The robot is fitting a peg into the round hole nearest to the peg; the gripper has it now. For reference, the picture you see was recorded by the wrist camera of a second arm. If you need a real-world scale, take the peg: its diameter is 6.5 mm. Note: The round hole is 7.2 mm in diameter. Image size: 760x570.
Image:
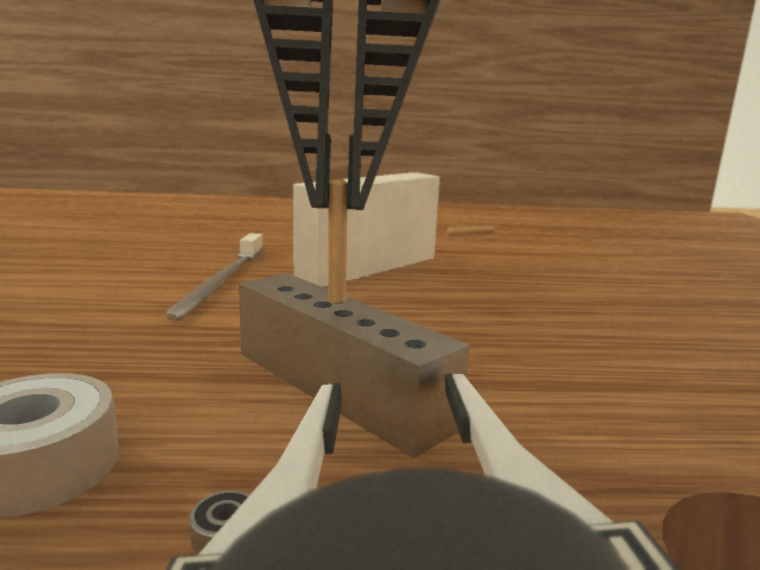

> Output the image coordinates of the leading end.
[337, 302]
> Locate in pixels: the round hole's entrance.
[343, 313]
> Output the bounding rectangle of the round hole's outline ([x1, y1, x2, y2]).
[333, 309, 353, 316]
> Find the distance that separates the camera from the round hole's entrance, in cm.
21.2 cm
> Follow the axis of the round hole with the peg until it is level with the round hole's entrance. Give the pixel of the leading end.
[336, 312]
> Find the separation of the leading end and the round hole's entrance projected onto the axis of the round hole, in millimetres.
4
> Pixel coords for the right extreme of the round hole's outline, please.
[353, 313]
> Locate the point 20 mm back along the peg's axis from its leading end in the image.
[337, 248]
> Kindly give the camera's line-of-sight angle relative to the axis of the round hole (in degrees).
69
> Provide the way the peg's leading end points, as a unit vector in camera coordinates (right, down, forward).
[-0.03, 0.96, 0.28]
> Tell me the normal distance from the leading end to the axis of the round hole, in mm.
3
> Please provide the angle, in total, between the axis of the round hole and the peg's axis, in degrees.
2
